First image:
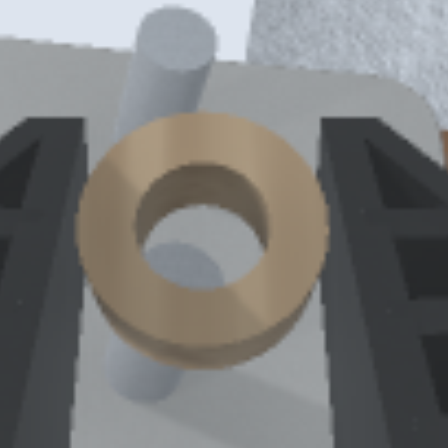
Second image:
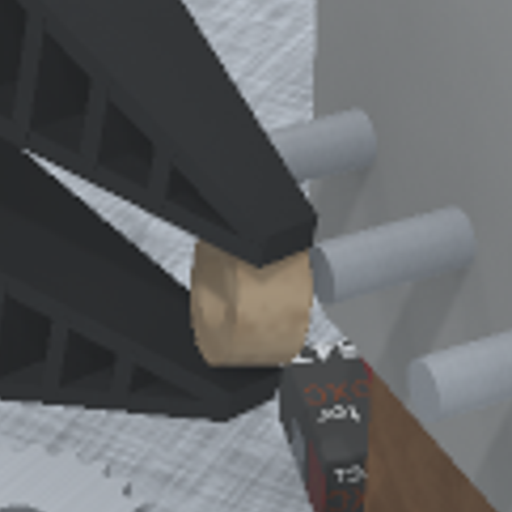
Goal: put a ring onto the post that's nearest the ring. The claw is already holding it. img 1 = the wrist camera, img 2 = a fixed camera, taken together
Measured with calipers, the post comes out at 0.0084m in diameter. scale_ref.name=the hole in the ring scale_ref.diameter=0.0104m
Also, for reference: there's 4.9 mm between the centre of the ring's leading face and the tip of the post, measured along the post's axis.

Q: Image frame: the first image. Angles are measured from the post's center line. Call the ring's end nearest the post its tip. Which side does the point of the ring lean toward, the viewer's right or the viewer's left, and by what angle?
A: The viewer's right, 6°

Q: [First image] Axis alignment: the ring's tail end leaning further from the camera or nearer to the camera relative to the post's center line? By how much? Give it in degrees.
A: 13 degrees nearer
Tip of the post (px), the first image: (178, 283)
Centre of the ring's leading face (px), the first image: (202, 261)
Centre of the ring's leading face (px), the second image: (287, 291)
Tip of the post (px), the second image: (320, 275)
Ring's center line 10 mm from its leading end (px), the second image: (216, 291)
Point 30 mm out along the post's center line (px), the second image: (115, 332)
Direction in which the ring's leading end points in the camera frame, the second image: [0.91, -0.03, 0.41]
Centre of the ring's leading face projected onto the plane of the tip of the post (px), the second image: (319, 282)
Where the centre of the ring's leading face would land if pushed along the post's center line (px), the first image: (192, 285)

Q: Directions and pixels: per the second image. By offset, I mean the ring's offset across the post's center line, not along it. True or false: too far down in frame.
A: True

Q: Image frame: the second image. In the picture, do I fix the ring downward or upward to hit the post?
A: Fix it upward in the picture.
